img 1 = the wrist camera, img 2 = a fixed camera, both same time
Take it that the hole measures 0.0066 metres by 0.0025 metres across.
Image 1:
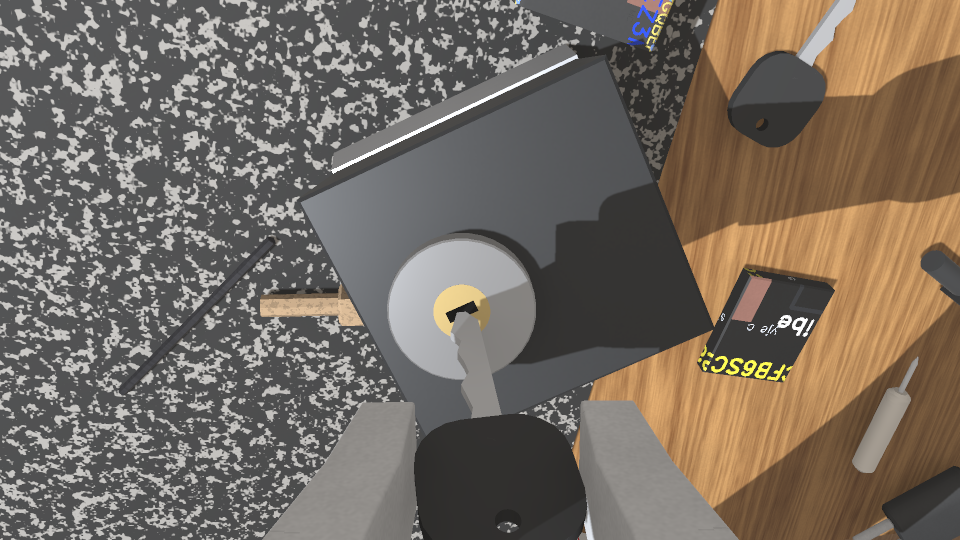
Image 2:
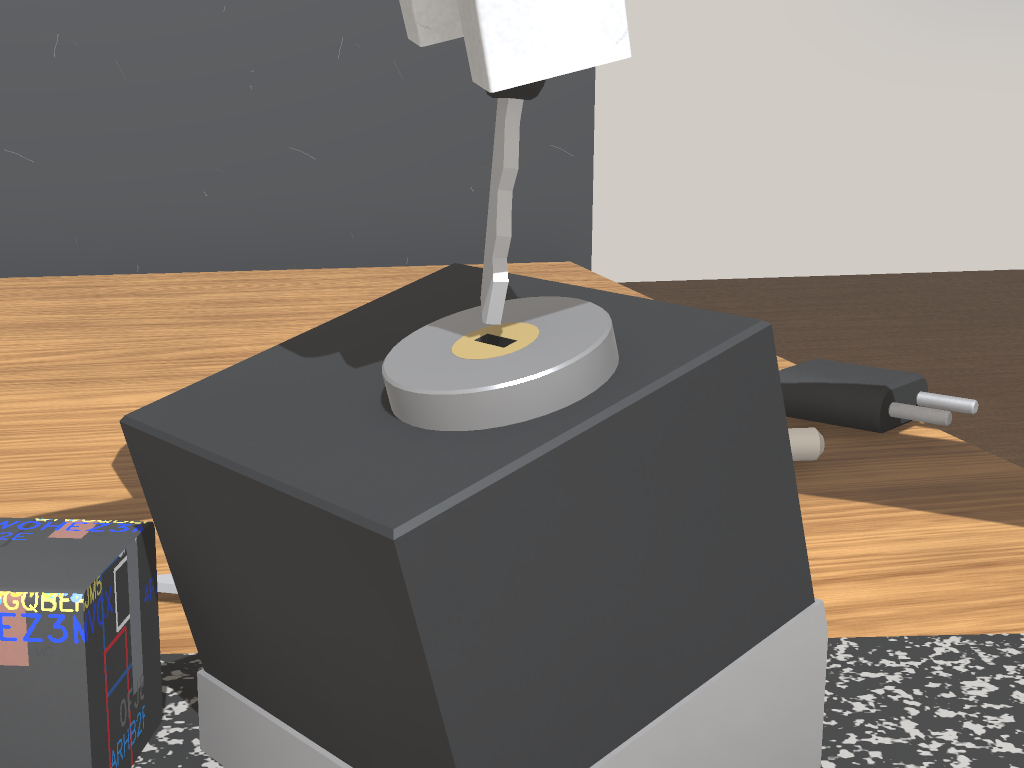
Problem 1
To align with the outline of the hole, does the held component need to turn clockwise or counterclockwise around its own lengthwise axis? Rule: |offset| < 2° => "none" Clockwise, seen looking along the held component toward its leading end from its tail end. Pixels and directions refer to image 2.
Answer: counterclockwise

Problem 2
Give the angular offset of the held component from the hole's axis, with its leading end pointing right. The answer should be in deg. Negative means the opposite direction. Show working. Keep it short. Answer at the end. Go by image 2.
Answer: Leading end at [491, 323]
30 mm back along its center line: [511, 97]
If it were straight, that would be at [441, 106]
The difference has a component of 71.5 px right
At about 7.75 px/mm, that's 71.5 / 7.75 = 9.2 mm
Its tail end leans asin(9.2 / 30) = 18° that way, so its leading end points left
Final answer: -18

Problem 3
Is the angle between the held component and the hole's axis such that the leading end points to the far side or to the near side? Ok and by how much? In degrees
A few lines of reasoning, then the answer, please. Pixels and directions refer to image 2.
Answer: If it were straight, the held component would be seen about 70° from end-on
It's seen about 83° from end-on
Its tail end leans 83 - 70 = 13° to the far side, so its leading end points to the near side
Final answer: near side, 13°

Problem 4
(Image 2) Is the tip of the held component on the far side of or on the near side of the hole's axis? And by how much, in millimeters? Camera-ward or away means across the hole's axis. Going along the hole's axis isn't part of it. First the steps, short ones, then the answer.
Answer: Image 2: leading end at [491, 323], hole at [495, 340]
Image 1: leading end at [461, 315], hole at [461, 311]
Let g be the gap along the axis, d the offset away from image 2's camera, and s the offset to the right in image 2
s ≈ 0.0 mm
In image 2 it looks 2.4 mm out along the axis: 0.94 g + 0.35 d = 2.4
In image 1 it looks -0.1 mm across the axis (right is positive): 0.99 d - 0.13 s = -0.1
Solving: g = 2.6 mm, d = -0.1 mm
Final answer: near side, 0.1 mm
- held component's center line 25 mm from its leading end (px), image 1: [480, 402]
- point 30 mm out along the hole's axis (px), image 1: [459, 368]
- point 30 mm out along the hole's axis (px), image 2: [445, 126]
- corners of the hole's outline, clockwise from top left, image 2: [473, 340], [487, 333], [518, 340], [503, 348]
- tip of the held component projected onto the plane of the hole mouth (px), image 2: [495, 340]
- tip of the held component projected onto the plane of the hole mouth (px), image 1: [461, 311]

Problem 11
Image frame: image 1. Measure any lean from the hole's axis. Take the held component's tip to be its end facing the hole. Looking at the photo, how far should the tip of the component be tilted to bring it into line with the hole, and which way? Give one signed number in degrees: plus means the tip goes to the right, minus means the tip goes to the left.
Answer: 10°

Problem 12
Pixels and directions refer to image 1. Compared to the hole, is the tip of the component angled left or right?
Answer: Left.
